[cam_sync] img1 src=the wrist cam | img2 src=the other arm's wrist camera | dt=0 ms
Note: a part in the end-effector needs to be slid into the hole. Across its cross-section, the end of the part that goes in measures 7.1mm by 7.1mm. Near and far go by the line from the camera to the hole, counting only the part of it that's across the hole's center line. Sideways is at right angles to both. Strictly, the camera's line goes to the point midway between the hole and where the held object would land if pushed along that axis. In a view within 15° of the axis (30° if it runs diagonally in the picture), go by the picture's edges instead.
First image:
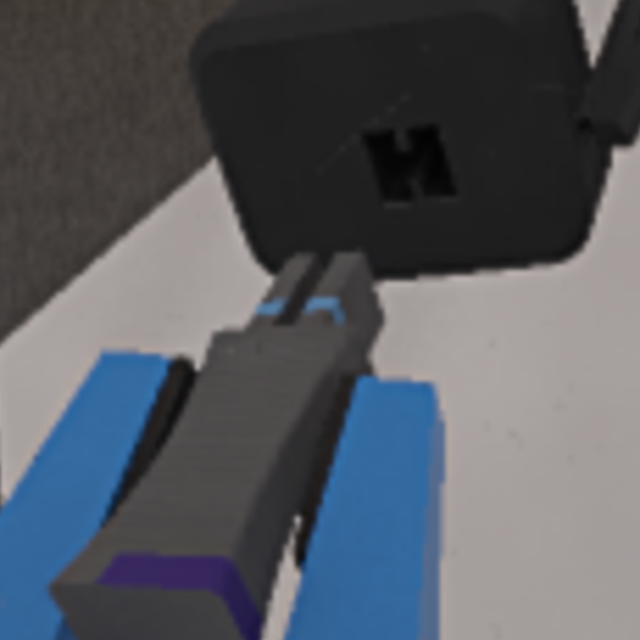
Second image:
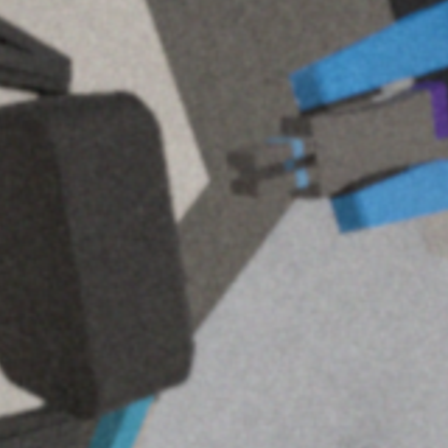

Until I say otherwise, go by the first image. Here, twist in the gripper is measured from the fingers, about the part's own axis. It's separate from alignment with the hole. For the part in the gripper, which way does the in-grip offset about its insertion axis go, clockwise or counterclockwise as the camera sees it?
counterclockwise
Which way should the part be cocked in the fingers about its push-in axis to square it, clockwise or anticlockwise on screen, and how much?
clockwise, 12°
